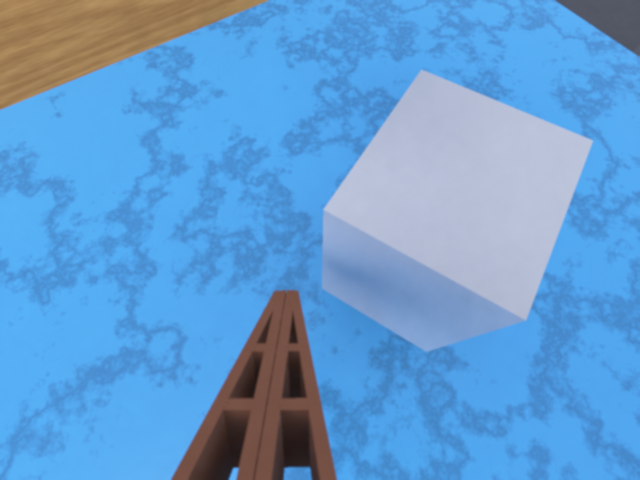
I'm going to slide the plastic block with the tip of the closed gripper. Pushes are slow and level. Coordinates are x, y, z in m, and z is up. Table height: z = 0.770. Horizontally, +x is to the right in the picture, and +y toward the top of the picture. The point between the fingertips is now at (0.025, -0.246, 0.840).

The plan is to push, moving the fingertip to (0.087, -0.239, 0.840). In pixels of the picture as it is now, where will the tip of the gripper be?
(484, 286)

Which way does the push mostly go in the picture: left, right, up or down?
right

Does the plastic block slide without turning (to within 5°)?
No

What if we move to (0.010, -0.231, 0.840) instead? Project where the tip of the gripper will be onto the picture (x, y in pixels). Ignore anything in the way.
(243, 264)

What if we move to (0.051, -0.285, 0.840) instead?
(379, 460)

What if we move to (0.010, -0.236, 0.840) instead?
(242, 277)

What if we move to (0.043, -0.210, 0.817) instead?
(339, 233)

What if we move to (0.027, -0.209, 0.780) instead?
(303, 261)

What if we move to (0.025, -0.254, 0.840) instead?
(286, 336)

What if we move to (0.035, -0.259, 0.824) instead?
(319, 358)

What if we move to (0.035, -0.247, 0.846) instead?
(318, 308)
